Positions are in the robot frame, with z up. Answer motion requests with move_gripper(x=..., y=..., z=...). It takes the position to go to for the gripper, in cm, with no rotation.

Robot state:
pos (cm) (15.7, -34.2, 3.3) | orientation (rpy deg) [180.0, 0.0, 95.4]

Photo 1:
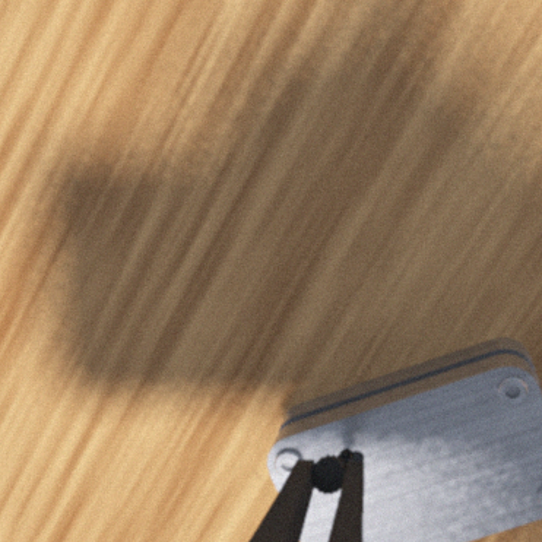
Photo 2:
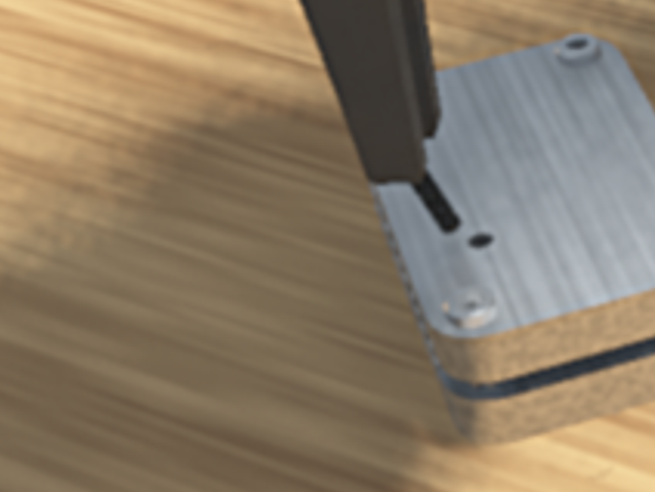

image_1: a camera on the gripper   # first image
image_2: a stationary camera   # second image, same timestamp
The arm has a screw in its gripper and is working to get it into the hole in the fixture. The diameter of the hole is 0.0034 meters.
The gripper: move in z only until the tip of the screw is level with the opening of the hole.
move_gripper(x=15.7, y=-34.2, z=2.9)
